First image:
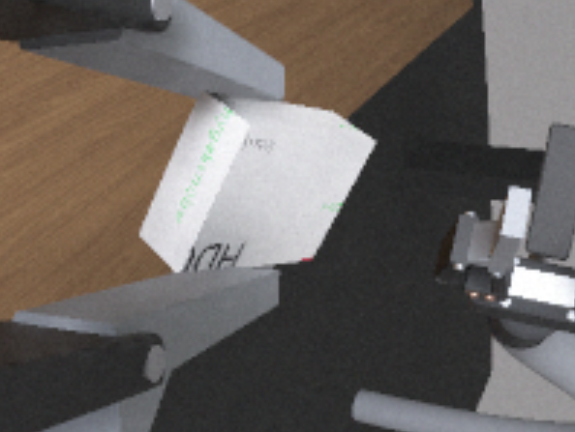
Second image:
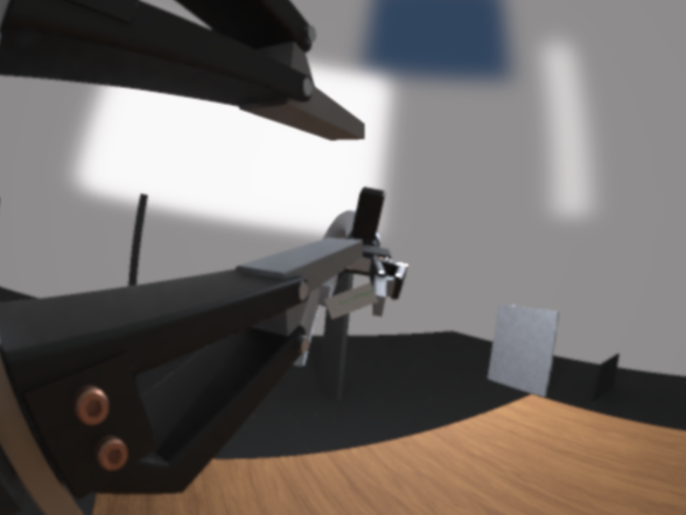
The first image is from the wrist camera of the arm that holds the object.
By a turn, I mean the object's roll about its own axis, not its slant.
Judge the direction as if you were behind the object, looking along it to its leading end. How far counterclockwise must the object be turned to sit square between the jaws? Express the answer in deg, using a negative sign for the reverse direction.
31
